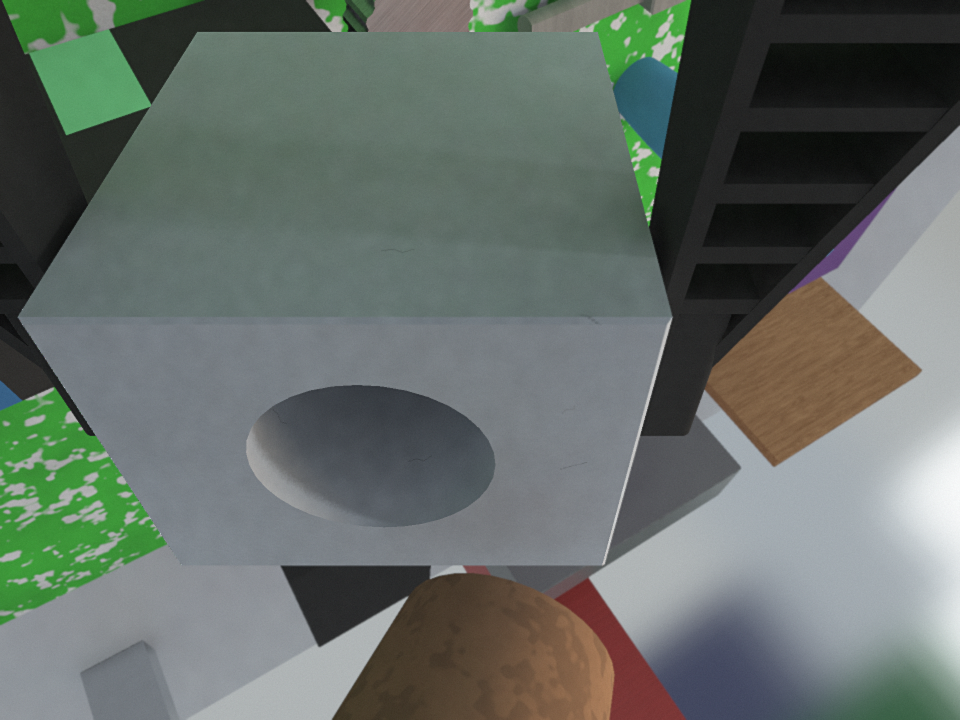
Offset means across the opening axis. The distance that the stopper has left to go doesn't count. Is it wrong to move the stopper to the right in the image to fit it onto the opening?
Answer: Yes
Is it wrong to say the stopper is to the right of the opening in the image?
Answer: No
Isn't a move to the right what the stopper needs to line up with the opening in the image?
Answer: No
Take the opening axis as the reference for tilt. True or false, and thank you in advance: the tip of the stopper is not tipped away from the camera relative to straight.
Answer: False
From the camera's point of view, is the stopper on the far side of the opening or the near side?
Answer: The far side
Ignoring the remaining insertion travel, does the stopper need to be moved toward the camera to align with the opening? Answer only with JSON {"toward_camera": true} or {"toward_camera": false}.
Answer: {"toward_camera": true}
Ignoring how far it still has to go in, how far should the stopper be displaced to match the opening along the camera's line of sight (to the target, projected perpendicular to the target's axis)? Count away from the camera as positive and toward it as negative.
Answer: -10.8 mm
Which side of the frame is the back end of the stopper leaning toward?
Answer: Left
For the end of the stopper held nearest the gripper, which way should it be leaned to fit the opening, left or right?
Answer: right
